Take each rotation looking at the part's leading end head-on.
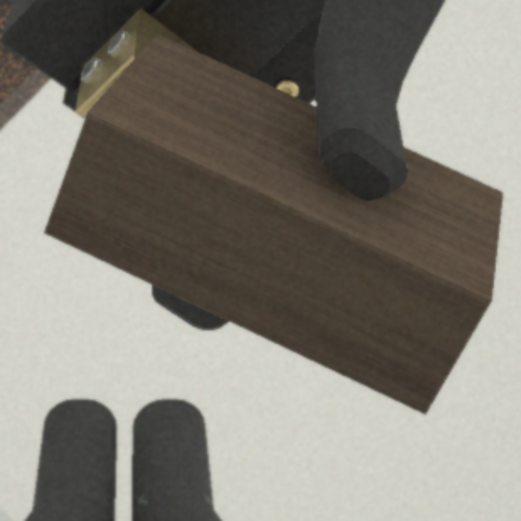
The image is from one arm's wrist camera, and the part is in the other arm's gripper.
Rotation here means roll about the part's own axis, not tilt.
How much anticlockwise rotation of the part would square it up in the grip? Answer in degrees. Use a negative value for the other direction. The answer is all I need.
-22.6
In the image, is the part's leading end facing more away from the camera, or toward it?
Toward
